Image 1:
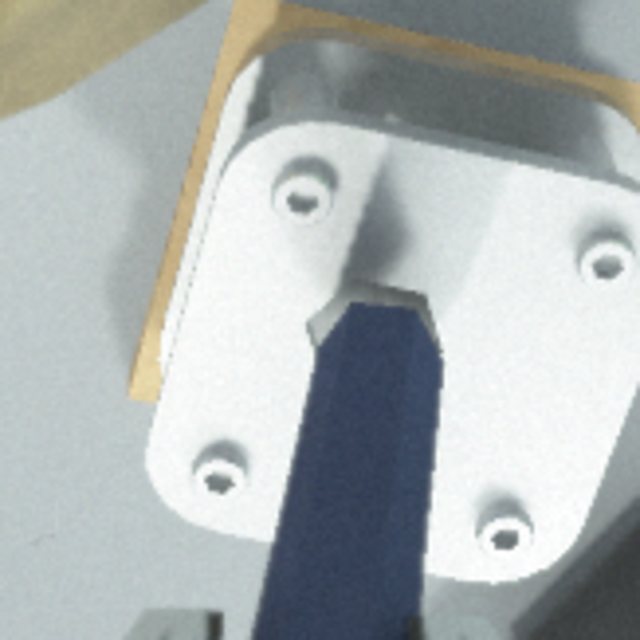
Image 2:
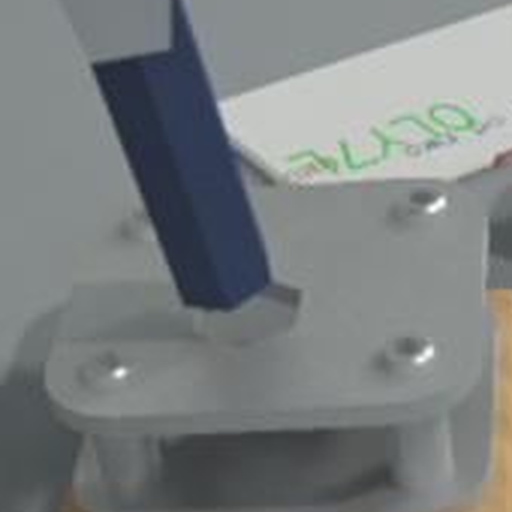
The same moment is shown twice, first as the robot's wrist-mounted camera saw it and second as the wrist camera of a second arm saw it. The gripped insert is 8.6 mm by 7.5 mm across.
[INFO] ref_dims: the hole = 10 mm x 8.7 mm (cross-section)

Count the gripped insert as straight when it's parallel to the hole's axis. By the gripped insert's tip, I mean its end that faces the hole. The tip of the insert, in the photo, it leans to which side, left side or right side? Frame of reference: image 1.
right

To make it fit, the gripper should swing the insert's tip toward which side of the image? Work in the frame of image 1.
Left

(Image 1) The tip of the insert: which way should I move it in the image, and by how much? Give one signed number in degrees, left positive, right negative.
7°

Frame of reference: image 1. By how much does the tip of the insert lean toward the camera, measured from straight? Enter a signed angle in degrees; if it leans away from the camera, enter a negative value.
-7°

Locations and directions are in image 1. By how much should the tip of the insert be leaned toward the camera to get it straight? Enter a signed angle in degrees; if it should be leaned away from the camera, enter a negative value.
7°

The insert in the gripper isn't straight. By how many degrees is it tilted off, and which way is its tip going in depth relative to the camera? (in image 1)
7°, tip away from the camera

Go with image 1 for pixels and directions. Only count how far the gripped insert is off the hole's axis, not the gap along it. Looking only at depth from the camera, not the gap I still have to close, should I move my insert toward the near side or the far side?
Toward the far side.

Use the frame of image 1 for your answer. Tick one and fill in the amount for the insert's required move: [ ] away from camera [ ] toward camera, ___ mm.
Away from camera, 1.2 mm

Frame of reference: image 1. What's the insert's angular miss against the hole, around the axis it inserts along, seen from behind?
12 degrees counterclockwise

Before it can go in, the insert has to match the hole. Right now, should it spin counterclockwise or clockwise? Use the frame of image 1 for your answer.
clockwise
